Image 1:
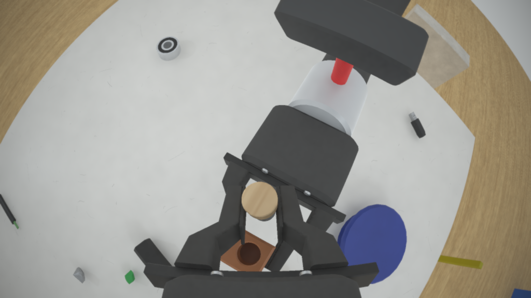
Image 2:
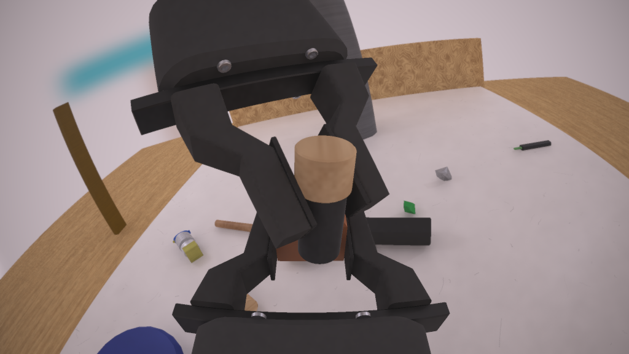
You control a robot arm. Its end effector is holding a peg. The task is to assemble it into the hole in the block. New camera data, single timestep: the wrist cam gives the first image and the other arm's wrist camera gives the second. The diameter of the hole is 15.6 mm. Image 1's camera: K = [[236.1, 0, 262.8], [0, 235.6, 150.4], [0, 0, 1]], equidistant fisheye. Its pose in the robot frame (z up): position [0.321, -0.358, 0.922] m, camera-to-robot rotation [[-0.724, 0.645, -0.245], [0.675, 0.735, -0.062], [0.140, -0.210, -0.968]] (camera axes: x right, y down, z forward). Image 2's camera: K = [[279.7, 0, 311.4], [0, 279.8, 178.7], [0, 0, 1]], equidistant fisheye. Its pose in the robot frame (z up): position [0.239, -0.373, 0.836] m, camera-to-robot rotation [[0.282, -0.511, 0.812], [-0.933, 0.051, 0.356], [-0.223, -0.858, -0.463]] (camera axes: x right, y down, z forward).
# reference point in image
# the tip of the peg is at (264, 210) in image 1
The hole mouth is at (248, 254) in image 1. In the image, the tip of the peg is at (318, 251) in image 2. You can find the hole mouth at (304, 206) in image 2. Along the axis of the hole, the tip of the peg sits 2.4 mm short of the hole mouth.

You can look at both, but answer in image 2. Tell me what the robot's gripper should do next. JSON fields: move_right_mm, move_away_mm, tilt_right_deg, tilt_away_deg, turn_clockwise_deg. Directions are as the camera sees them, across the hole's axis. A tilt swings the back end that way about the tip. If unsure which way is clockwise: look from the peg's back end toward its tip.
{"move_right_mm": -5.7, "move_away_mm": 30.6, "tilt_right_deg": -2, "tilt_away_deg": -1, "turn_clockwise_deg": 0}
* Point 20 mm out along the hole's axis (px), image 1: (245, 255)
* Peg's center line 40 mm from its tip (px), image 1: (259, 199)
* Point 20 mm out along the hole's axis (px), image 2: (304, 168)
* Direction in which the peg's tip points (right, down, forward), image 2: [-0.03, 0.86, 0.51]
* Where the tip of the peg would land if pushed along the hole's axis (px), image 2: (318, 255)
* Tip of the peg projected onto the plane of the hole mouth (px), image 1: (264, 210)
